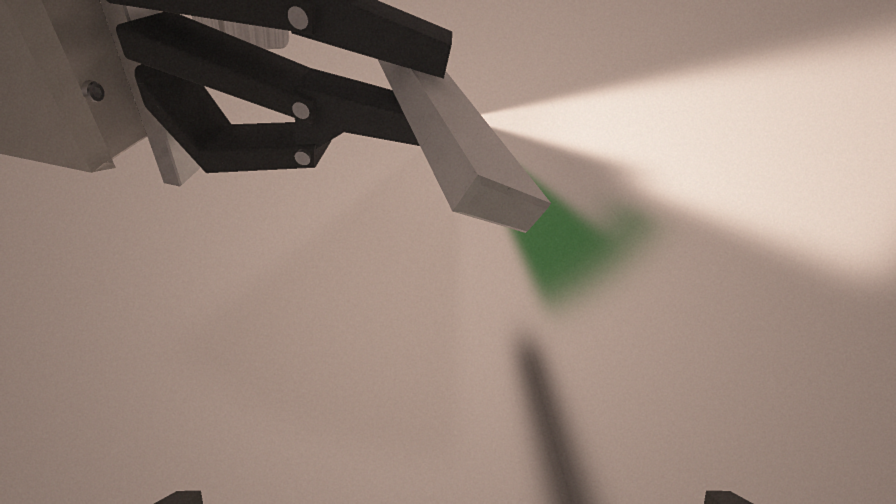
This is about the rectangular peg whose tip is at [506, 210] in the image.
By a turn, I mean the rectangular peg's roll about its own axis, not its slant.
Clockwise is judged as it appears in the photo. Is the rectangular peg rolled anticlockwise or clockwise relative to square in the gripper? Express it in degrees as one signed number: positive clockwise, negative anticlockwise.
+17
